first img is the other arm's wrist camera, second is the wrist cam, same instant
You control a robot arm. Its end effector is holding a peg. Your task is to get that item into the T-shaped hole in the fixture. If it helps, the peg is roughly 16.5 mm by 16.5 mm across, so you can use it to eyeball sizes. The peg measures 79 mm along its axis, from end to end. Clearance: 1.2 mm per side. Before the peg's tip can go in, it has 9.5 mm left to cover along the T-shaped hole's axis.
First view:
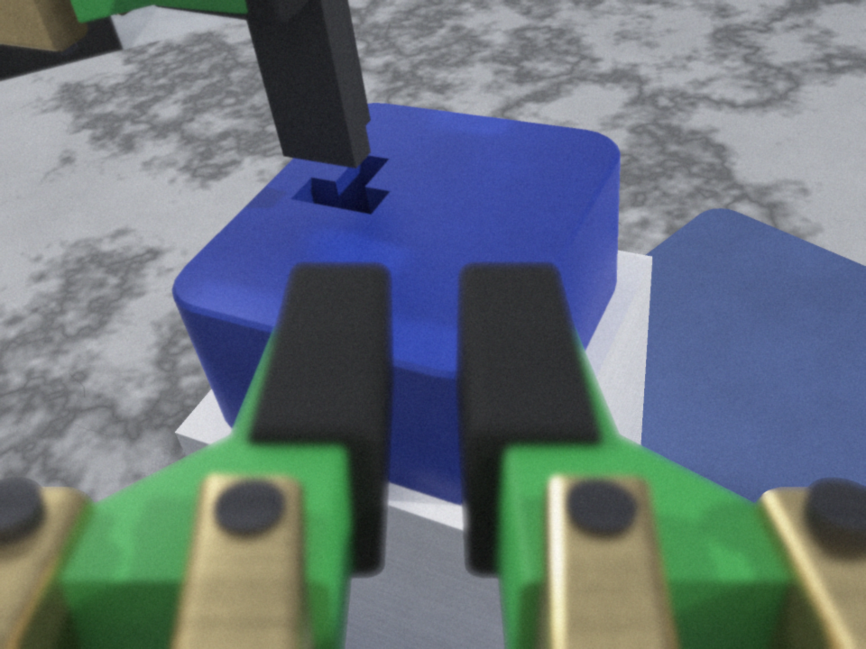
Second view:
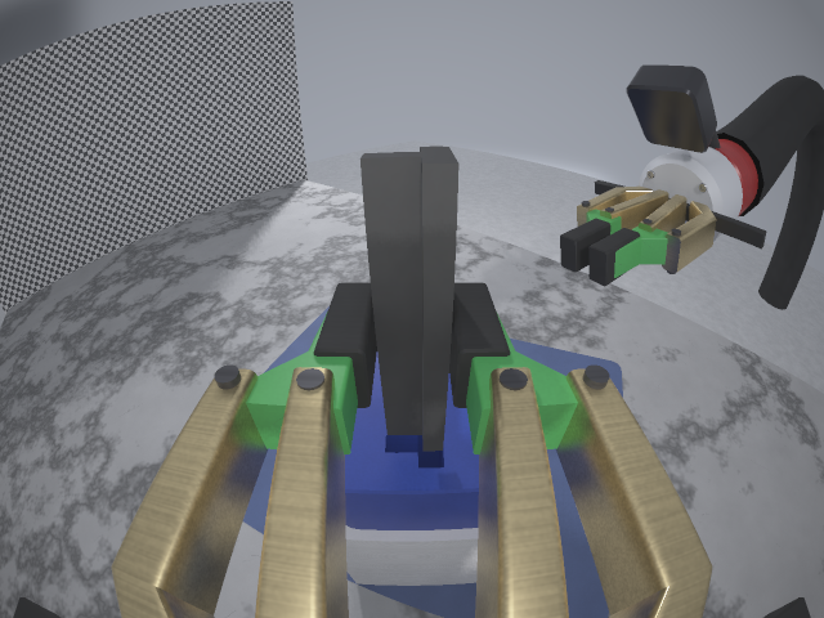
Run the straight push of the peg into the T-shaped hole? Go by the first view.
Yes. It's lined up and straight, so guide it straight in.

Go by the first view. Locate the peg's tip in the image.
(340, 140)

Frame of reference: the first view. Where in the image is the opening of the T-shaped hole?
(353, 180)

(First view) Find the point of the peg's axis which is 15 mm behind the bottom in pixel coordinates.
(324, 69)

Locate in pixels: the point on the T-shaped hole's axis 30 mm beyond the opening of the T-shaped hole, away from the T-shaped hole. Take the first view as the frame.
(323, 41)

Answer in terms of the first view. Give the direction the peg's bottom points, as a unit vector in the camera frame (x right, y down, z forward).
[0.13, 0.73, 0.67]

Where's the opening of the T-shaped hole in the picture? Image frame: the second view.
(414, 443)

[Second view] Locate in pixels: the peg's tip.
(414, 428)

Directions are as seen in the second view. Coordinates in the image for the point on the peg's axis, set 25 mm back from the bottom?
(413, 372)

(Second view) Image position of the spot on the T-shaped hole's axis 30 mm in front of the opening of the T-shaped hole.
(412, 382)

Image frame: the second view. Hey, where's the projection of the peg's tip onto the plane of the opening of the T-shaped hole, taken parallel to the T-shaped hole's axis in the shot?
(415, 445)

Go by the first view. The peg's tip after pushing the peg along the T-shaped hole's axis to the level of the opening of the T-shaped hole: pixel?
(349, 180)
